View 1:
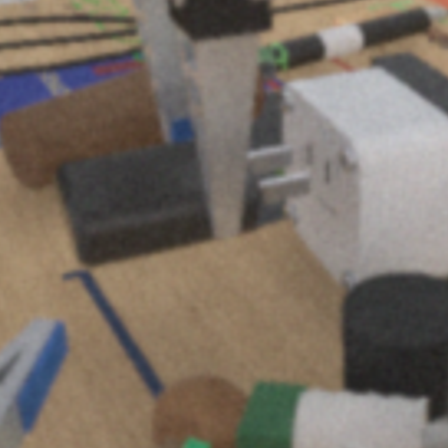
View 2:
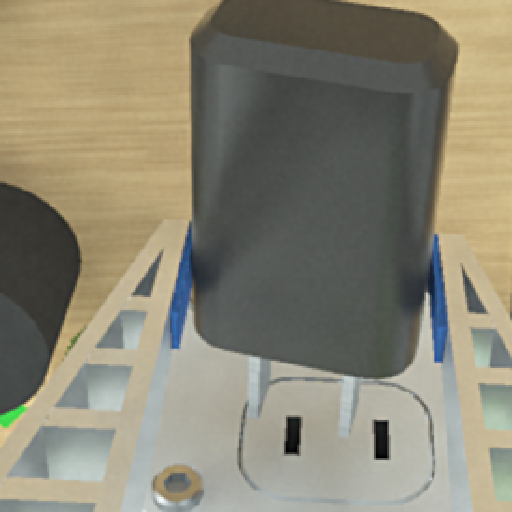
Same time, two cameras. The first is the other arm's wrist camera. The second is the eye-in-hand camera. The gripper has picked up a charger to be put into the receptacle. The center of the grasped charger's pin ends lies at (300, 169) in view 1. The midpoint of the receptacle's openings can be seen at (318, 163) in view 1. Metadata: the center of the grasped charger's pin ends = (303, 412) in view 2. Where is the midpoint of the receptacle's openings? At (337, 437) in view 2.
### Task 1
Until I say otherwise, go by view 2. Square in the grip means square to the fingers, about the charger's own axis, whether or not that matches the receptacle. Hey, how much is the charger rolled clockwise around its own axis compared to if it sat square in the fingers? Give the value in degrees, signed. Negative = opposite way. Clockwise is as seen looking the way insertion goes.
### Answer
11.4

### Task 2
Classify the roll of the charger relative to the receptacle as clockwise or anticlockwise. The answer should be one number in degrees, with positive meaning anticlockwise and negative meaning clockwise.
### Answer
-11.4

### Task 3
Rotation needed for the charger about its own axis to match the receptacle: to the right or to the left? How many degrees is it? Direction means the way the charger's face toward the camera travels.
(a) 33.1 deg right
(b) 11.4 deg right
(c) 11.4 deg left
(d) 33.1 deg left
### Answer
b

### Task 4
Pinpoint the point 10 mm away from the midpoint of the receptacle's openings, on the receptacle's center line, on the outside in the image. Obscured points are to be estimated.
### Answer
(341, 387)

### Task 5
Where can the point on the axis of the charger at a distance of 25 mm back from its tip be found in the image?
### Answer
(311, 274)

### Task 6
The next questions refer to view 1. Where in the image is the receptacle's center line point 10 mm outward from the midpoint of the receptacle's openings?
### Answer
(284, 171)

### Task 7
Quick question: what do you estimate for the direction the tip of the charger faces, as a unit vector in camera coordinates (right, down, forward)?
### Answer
[0.90, -0.21, 0.39]

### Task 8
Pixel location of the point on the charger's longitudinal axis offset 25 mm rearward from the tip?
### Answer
(209, 187)

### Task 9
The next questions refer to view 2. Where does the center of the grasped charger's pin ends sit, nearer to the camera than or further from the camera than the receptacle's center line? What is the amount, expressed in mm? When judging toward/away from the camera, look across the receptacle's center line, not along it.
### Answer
2.3 mm nearer

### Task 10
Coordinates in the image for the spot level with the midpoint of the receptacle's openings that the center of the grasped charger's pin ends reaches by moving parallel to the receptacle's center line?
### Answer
(301, 447)

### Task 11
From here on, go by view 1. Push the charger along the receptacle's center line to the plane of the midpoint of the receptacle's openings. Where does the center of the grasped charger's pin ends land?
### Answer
(325, 164)

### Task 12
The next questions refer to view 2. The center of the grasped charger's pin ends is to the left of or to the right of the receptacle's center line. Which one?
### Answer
left

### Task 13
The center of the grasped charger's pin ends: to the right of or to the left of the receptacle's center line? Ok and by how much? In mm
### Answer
5.0 mm left

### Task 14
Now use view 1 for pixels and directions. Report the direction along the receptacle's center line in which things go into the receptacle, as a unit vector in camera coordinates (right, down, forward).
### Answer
[0.89, -0.21, 0.40]

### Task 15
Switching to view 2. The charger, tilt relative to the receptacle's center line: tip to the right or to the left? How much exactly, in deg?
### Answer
0.2 deg left

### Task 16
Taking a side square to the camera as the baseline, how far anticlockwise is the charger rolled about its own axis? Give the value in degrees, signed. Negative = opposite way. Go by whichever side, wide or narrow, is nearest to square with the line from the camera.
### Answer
-11.2
